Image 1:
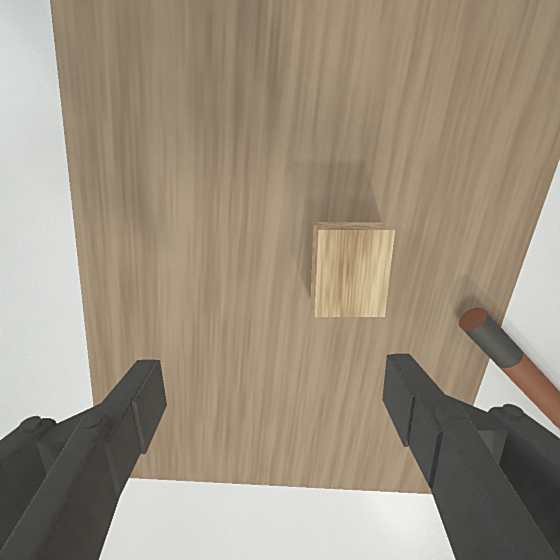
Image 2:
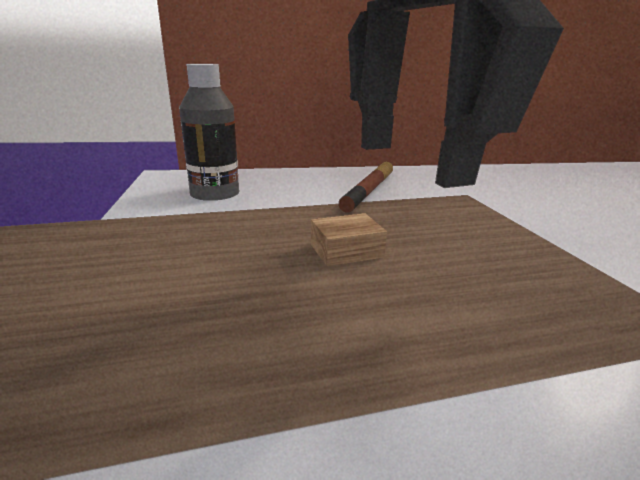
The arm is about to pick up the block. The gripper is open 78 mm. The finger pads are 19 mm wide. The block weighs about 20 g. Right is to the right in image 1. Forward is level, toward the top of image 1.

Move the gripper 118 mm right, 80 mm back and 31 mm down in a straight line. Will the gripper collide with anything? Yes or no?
No
